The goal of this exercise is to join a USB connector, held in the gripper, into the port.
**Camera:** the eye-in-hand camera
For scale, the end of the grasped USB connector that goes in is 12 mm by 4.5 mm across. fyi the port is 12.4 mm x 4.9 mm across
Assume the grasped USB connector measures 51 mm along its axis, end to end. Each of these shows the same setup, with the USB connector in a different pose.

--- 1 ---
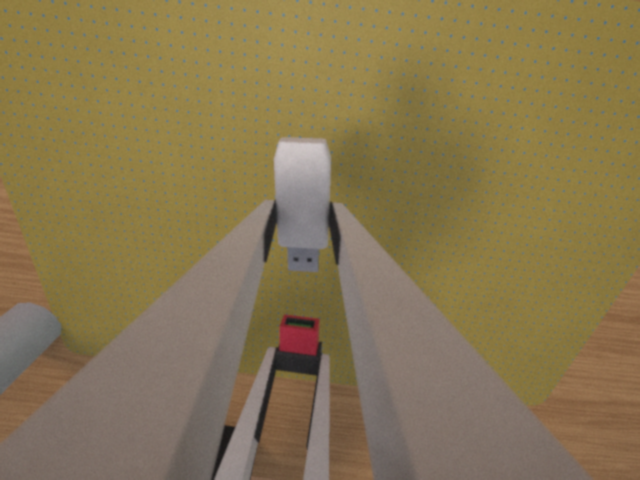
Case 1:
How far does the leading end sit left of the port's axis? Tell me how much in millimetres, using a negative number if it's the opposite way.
-1
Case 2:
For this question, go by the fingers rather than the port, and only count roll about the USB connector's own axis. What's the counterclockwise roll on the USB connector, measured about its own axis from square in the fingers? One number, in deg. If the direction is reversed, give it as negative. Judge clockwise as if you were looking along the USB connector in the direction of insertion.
-6
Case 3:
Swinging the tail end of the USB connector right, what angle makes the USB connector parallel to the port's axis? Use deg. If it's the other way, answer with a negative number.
+1
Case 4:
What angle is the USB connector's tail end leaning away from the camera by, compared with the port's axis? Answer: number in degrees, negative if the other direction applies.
-5
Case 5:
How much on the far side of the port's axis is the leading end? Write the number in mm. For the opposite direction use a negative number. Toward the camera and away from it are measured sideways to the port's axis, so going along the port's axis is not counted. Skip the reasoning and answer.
+4
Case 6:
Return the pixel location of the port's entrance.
x=299, y=322
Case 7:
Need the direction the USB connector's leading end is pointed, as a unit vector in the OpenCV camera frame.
[-0.02, 0.86, 0.50]

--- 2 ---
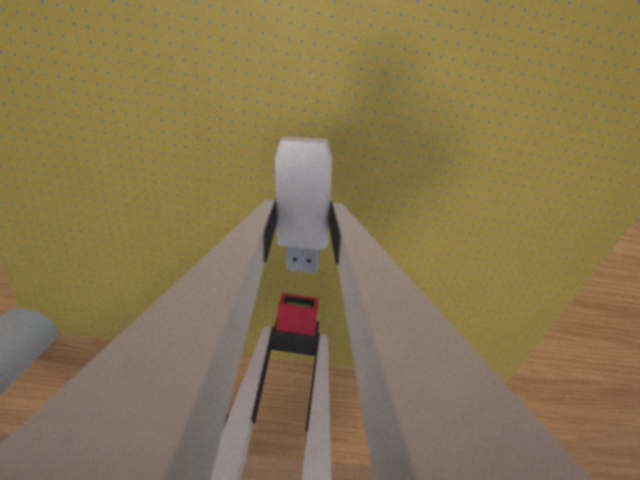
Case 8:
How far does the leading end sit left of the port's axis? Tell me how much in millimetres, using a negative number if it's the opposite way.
0
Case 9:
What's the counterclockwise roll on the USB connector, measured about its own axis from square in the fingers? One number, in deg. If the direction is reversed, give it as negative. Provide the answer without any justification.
-9
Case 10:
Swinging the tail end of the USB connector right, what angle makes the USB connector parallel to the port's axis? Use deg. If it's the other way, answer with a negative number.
+5
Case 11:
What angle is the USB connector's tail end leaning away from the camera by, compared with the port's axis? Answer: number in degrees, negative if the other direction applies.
0
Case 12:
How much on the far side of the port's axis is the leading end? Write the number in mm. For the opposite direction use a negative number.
+6
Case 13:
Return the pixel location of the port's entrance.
x=299, y=301
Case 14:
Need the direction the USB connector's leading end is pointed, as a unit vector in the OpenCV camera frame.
[-0.03, 0.88, 0.48]

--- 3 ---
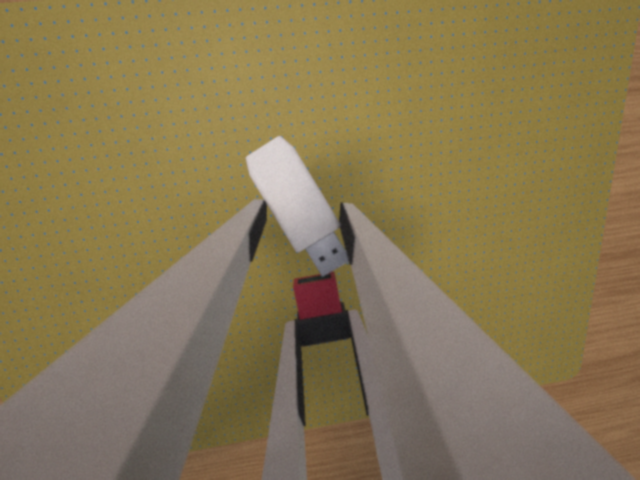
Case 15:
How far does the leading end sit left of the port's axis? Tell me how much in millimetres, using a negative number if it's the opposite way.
-9
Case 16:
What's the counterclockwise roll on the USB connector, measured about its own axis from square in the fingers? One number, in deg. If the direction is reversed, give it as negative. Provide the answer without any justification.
-7
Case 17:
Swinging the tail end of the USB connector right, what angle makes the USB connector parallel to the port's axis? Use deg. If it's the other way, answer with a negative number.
+21
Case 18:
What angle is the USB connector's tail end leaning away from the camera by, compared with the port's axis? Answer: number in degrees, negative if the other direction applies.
+14
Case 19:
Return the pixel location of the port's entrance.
x=314, y=278
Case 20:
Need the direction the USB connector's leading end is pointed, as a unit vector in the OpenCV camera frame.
[0.52, 0.85, 0.01]

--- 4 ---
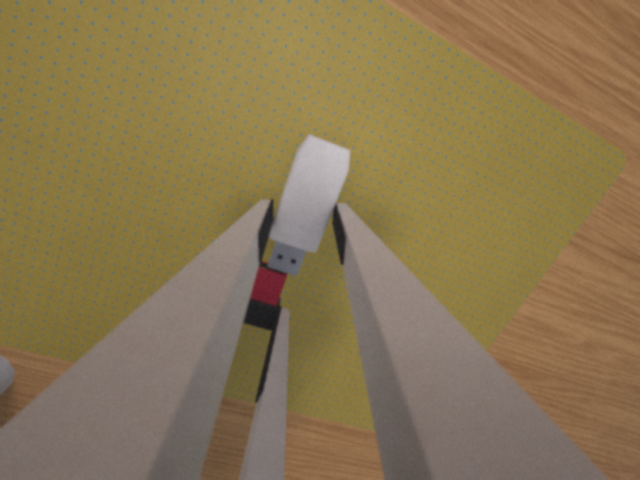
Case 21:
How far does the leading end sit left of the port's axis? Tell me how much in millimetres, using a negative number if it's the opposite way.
-5
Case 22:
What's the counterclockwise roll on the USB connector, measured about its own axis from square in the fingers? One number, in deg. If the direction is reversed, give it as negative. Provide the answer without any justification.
-1
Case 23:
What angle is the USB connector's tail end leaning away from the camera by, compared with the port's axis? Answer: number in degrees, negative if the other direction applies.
-4
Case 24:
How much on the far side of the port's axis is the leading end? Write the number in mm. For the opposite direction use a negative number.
0
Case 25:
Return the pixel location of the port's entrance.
x=268, y=266
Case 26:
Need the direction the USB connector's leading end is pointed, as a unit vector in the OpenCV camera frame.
[-0.35, 0.88, 0.33]

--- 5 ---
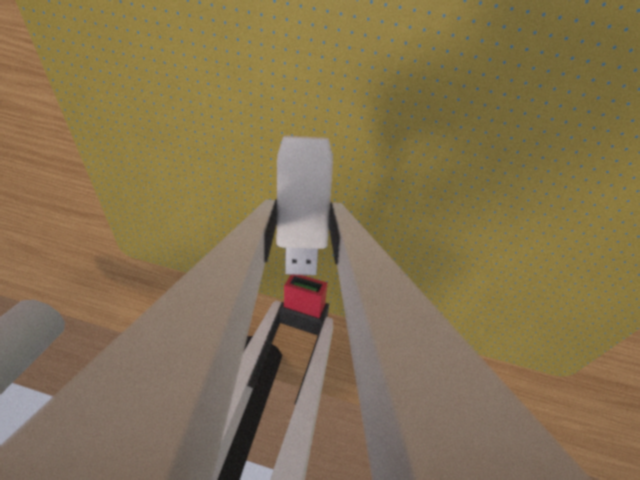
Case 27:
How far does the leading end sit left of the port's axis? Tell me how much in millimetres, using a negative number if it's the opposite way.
+2
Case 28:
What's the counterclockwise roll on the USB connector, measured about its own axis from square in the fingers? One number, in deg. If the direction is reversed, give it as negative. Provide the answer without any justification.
0
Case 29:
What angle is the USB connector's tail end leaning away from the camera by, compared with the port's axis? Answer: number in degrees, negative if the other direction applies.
+17
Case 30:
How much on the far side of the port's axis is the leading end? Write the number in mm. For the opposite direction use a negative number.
+1
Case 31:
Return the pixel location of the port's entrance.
x=306, y=283
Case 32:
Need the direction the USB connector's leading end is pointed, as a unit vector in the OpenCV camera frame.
[-0.06, 0.92, 0.38]

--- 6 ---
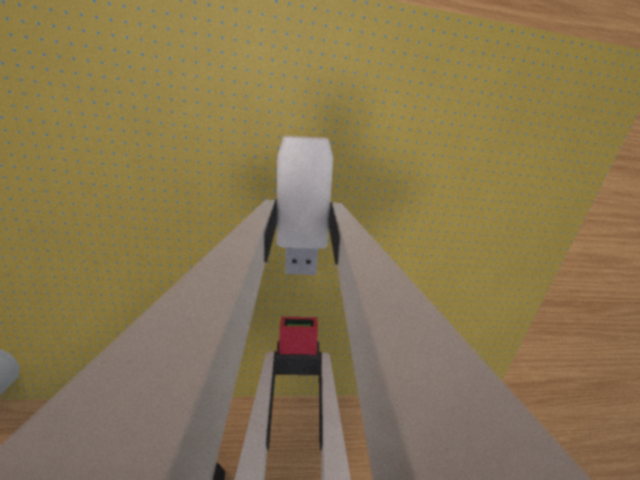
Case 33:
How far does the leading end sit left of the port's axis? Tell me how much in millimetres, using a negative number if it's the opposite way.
0
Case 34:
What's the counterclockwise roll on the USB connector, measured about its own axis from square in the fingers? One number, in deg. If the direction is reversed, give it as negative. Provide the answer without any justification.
0
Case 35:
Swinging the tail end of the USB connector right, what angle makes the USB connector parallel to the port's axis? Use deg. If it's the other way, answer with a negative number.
0
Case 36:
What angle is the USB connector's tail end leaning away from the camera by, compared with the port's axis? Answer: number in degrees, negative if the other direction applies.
0
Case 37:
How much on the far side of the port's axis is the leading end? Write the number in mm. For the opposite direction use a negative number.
0
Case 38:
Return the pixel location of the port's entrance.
x=299, y=322
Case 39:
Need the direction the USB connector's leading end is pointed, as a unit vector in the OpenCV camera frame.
[-0.06, 0.92, 0.38]

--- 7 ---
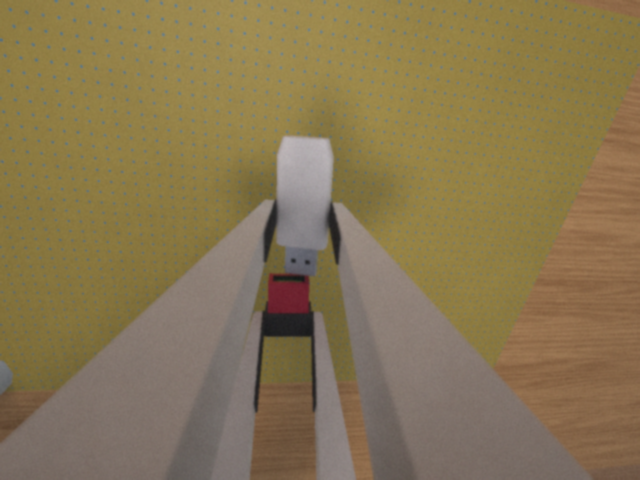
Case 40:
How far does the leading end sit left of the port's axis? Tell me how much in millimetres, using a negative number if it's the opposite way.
-5
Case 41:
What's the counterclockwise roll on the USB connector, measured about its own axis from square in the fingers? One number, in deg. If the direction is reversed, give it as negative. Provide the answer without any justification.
-11
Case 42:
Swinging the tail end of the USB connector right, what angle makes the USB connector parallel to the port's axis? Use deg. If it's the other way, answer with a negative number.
0
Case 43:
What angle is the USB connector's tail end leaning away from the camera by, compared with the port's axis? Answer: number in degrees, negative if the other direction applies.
0
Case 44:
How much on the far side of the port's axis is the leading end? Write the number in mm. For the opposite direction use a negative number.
+2
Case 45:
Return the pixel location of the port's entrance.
x=289, y=278
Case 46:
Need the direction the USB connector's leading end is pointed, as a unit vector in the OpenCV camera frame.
[-0.06, 0.92, 0.38]

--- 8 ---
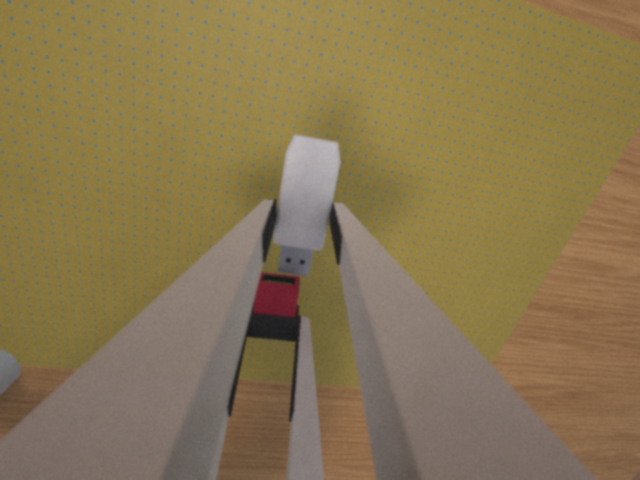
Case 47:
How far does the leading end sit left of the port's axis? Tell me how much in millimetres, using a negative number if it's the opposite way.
-5
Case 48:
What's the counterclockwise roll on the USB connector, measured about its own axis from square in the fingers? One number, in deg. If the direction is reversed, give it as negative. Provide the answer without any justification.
+1
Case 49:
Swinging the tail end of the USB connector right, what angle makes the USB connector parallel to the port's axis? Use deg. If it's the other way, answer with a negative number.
-2
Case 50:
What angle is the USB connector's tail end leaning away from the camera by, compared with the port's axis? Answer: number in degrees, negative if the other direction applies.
+1
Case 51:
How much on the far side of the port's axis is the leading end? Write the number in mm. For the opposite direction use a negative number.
+6
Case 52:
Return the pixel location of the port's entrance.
x=278, y=279
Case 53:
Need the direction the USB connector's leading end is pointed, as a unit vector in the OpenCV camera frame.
[-0.18, 0.92, 0.35]
